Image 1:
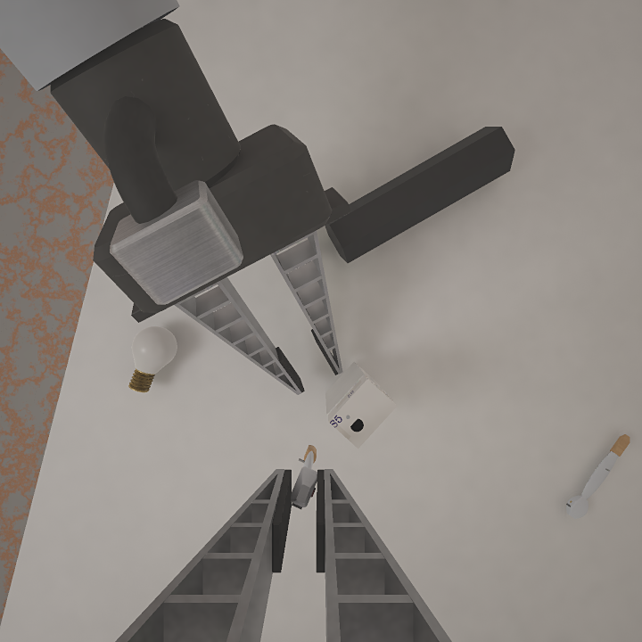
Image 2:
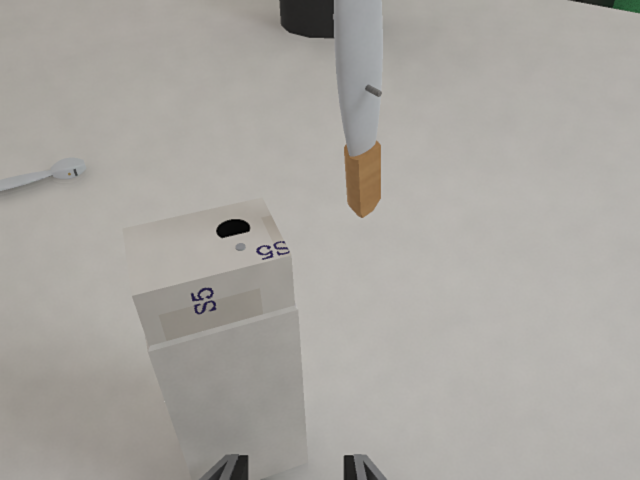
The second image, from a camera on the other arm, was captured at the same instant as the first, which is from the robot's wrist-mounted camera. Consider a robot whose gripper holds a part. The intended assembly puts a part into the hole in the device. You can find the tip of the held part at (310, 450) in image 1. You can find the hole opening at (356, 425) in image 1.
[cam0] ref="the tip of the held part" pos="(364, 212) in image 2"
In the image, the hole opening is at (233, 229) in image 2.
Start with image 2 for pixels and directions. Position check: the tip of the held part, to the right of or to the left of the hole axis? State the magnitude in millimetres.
right, 26.7 mm
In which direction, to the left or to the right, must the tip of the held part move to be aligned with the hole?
left
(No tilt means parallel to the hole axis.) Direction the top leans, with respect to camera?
Toward the camera.
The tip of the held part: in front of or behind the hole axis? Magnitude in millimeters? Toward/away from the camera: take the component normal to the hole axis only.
in front, 2.5 mm
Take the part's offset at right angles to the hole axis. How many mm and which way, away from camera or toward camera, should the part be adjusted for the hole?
2.5 mm away from the camera.
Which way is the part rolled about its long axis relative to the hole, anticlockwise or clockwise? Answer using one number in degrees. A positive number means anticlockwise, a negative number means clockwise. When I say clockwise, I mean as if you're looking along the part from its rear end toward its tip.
19
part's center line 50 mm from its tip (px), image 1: (306, 476)
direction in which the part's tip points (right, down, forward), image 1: [0.00, 0.15, 0.99]
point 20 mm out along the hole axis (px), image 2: (220, 143)
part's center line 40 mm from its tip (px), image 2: (358, 14)
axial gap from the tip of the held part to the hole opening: 4.4 mm
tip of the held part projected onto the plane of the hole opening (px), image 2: (363, 229)
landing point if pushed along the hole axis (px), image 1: (310, 447)
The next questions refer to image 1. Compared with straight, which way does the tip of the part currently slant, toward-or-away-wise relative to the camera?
Away from the camera
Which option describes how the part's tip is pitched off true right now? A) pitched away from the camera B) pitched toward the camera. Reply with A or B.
A
